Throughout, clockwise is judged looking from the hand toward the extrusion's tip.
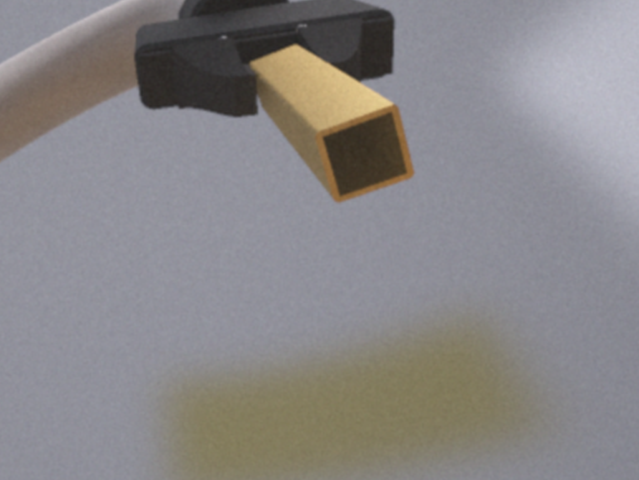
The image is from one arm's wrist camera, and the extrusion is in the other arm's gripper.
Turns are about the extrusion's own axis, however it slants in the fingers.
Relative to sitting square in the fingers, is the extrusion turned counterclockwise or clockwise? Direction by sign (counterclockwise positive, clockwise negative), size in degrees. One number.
-14
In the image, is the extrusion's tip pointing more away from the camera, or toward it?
Toward
